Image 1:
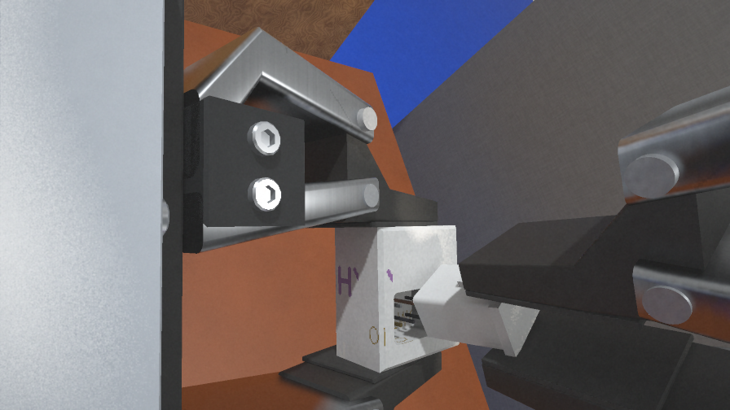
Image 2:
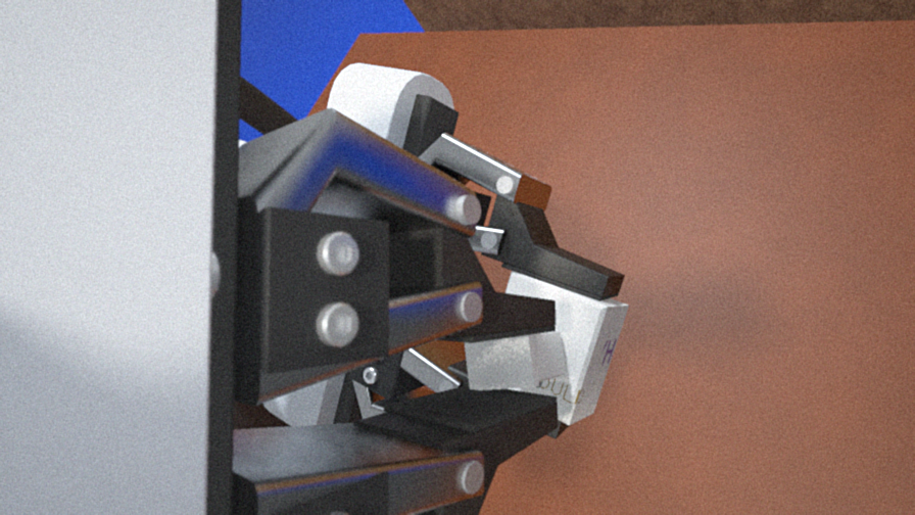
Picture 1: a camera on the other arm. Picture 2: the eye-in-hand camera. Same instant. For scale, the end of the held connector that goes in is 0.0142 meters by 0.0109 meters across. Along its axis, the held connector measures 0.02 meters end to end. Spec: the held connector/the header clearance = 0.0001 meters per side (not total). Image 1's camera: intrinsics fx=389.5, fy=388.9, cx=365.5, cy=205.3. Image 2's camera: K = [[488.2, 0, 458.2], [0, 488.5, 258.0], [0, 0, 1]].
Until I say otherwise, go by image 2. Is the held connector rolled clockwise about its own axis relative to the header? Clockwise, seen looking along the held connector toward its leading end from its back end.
no
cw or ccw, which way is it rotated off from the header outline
ccw
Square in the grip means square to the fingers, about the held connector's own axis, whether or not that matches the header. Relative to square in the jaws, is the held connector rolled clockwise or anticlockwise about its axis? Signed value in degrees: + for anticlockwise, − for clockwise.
+9
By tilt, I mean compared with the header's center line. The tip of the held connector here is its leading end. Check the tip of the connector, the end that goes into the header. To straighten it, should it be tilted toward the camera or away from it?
Toward the camera
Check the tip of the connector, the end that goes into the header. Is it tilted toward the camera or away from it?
Away from it
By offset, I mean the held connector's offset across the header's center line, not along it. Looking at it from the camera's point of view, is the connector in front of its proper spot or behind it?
front
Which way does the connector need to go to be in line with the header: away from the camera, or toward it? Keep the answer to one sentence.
It needs to go away from the camera.
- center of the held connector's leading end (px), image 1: (435, 299)
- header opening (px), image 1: (416, 314)
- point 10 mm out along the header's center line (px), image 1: (453, 322)
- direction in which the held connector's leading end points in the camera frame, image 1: [-0.71, 0.10, 0.70]
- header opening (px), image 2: (522, 357)
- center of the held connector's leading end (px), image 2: (536, 353)
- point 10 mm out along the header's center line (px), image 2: (501, 361)
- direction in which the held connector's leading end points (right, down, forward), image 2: [0.54, 0.08, 0.84]
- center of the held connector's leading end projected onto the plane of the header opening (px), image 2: (540, 353)
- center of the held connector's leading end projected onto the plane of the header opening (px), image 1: (428, 298)
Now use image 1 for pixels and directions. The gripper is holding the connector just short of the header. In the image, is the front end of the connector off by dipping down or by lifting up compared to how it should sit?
down
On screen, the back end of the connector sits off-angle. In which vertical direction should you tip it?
Down
